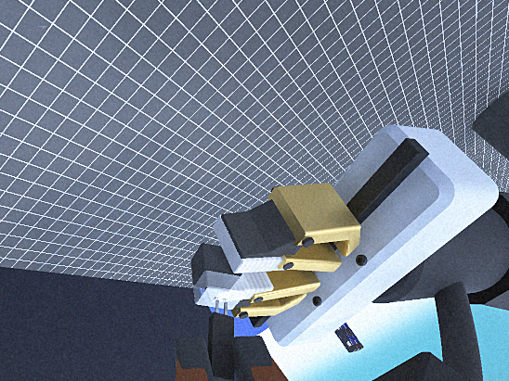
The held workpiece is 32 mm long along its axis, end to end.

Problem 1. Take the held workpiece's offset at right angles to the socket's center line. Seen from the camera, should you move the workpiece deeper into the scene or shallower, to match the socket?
Deeper
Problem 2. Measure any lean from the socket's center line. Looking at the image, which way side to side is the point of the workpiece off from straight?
Right
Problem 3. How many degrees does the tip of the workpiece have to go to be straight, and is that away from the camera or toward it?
4.0°, toward the camera
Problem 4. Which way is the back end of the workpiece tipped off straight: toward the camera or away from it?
The back end is tipped toward the camera.
